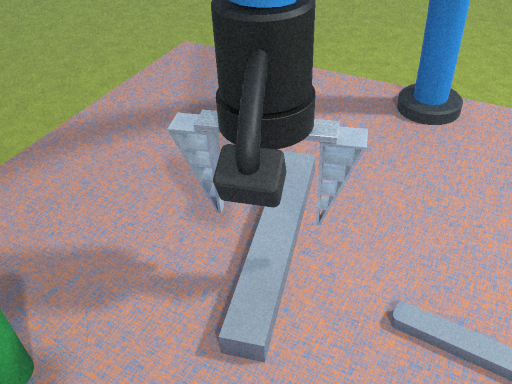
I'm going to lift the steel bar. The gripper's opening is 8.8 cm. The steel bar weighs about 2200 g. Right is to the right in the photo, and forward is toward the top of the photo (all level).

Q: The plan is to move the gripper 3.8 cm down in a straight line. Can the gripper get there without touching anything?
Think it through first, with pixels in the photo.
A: Path of the gripper's tip: [268, 215] to [269, 243]
Height above the table: 7.9 cm to 4.1 cm
Nothing is in the way.
Answer: Yes
